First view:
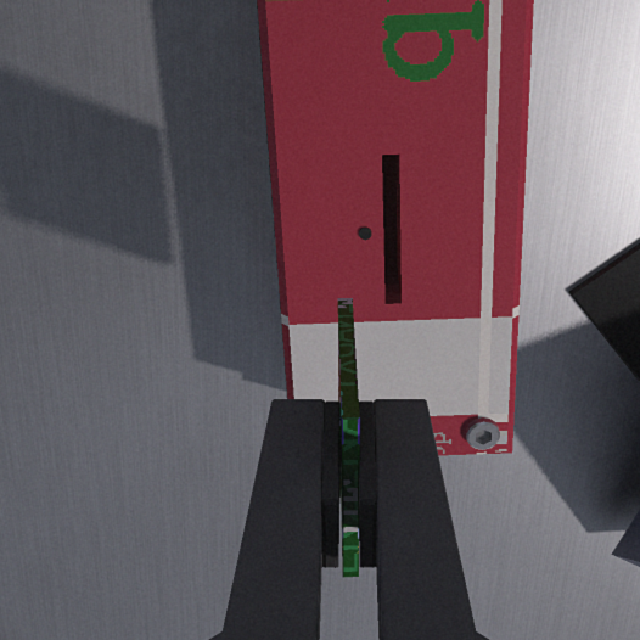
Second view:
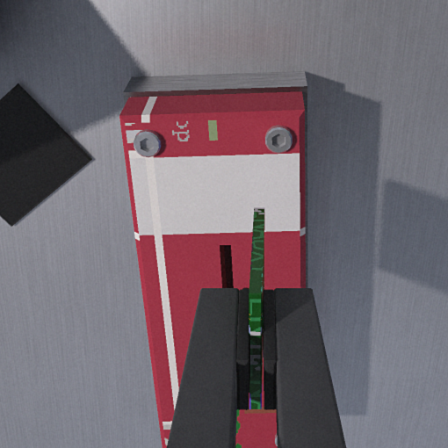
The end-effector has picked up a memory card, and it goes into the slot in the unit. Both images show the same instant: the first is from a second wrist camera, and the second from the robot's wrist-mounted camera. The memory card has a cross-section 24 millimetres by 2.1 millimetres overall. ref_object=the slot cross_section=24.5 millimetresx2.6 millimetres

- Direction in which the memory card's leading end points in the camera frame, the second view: [0.02, -0.48, 0.88]
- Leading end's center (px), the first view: (345, 370)
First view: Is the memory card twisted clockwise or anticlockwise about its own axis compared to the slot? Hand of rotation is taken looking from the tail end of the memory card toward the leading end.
Clockwise
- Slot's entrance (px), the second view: (228, 291)
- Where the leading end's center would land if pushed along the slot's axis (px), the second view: (259, 229)
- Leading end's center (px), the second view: (259, 260)
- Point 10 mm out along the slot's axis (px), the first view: (395, 258)
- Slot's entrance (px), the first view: (392, 231)
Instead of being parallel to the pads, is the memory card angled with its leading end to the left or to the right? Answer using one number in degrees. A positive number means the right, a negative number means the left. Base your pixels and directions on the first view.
-1
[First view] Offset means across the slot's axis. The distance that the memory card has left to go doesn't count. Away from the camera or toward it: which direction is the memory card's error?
Away from the camera.
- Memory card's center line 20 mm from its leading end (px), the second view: (257, 314)
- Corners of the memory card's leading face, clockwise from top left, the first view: (337, 297), (352, 297), (352, 437), (338, 438)
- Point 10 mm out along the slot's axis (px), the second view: (226, 315)
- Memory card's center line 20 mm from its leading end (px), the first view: (348, 446)
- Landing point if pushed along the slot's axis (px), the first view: (344, 326)
